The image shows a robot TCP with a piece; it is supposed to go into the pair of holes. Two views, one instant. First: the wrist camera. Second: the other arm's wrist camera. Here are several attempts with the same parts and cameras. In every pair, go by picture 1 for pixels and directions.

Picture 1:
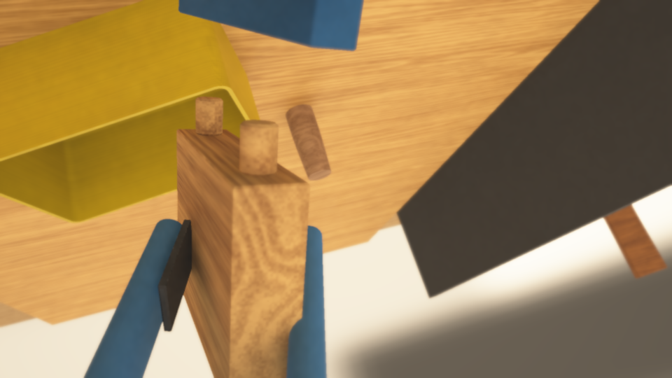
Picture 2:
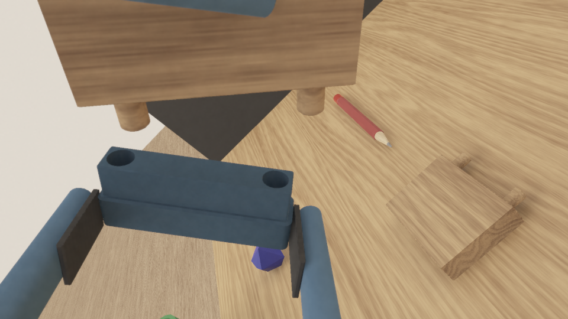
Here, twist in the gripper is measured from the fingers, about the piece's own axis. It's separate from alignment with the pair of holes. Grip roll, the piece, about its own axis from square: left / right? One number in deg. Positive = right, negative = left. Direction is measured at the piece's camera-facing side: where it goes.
23
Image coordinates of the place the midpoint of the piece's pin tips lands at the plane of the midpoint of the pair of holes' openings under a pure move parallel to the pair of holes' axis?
(235, 24)
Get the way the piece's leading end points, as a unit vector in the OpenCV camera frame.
[0.08, -0.96, -0.26]
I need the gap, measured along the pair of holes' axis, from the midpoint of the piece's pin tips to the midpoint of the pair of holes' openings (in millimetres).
19.2 mm

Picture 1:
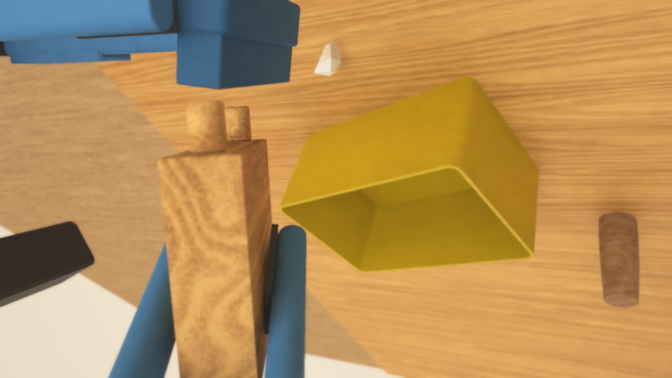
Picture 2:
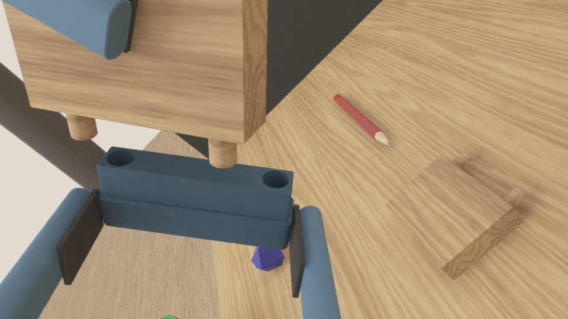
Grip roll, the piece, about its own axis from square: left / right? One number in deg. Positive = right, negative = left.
0
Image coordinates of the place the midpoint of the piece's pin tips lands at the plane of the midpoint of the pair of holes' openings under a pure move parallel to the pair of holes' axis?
(224, 84)
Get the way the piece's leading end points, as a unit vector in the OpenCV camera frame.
[-0.05, -0.99, -0.15]
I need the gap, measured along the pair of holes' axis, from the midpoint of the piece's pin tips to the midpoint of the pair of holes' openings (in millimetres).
4.7 mm

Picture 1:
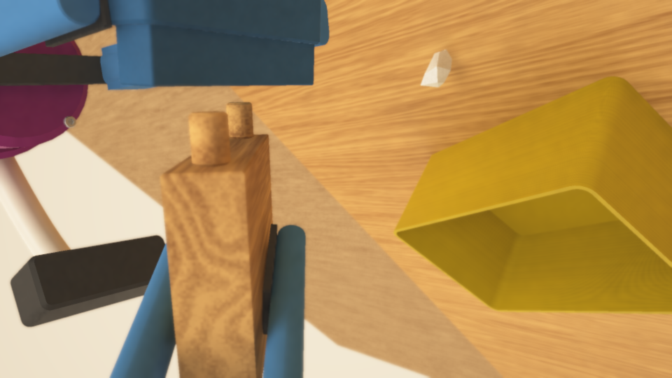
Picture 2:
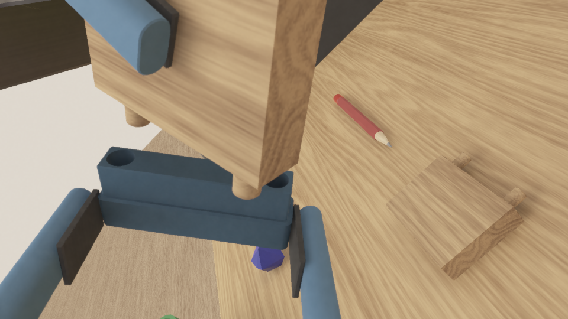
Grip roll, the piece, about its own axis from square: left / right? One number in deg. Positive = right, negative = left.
0
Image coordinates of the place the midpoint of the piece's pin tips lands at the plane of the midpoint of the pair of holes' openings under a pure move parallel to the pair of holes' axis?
(226, 85)
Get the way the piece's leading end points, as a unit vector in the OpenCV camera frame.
[-0.02, -0.98, -0.21]
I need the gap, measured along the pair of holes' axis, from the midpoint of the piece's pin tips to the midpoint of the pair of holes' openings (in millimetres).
5.0 mm

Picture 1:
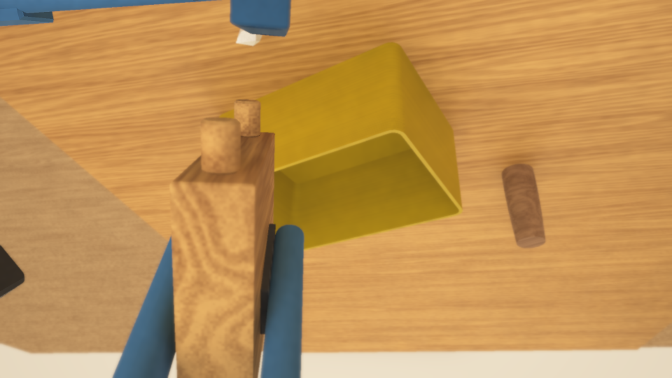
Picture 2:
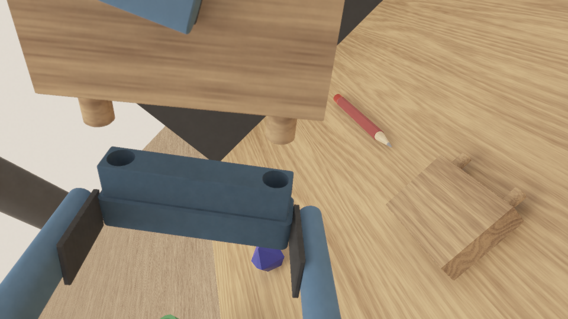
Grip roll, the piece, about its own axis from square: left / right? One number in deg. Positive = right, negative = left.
0
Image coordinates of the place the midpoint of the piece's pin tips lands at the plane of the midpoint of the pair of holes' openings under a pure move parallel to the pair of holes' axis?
(238, 29)
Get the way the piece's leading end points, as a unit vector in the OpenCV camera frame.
[0.05, -0.97, -0.25]
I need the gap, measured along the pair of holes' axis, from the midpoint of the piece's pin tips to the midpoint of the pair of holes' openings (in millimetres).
17.9 mm
